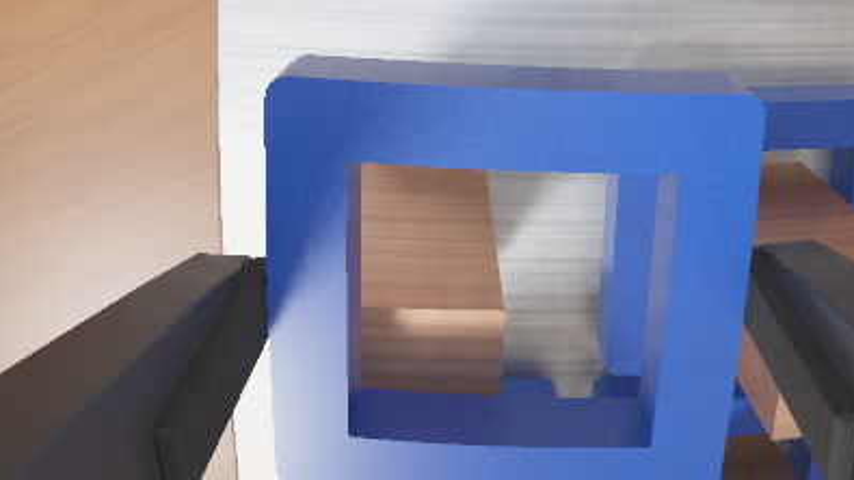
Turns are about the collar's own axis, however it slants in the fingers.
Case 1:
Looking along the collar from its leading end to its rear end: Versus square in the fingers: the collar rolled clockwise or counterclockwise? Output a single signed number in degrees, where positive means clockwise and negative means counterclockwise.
-4
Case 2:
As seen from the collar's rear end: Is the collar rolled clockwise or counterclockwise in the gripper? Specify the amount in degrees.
4° clockwise
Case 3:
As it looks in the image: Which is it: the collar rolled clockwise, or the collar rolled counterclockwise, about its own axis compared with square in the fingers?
clockwise
